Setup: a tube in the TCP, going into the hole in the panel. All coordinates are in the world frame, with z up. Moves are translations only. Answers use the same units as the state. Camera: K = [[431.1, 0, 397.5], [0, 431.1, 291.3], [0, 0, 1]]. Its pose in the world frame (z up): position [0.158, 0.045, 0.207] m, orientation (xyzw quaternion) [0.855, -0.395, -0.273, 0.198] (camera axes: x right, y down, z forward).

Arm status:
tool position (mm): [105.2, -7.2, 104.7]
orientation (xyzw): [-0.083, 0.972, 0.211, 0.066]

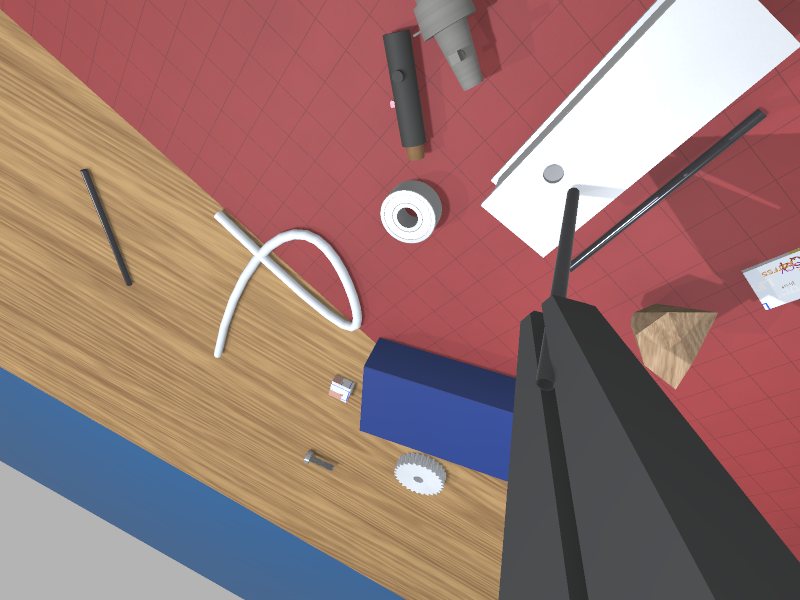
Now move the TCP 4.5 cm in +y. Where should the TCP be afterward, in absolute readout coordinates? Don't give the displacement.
[105.2, 37.8, 104.7]
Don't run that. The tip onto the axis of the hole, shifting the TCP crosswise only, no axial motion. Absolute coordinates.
[104.8, 3.0, 104.7]
